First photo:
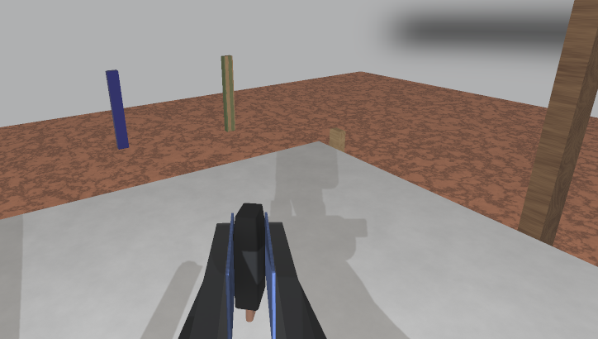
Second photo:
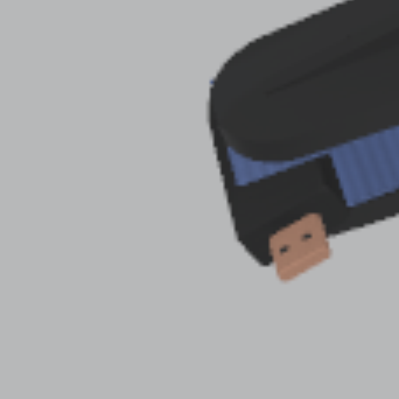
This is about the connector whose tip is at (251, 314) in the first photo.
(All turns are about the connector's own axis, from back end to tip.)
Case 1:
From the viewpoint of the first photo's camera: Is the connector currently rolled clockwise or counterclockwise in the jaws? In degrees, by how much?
13 deg clockwise
